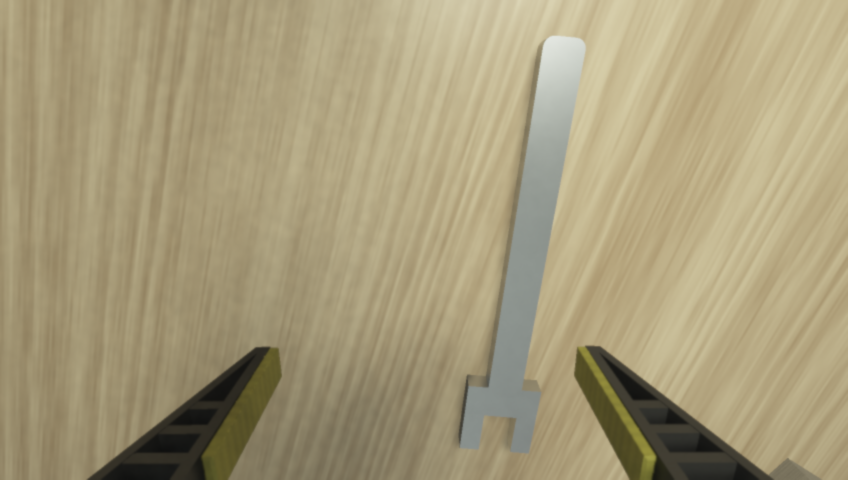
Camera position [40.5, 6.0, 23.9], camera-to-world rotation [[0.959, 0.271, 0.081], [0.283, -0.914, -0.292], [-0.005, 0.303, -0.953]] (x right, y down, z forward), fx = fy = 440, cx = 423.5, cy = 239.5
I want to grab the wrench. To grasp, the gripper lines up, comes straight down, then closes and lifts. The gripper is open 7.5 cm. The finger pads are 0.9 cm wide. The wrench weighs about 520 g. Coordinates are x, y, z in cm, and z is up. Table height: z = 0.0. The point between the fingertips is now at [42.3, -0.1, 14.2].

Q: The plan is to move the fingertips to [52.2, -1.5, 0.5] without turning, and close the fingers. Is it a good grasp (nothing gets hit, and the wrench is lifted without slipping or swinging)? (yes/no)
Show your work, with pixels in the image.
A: Open fingertips: [519, 292] and [648, 291]
Their height above the table: 0.5 cm
Way in: a finger hits the wrench at [521, 290].
Answer: no
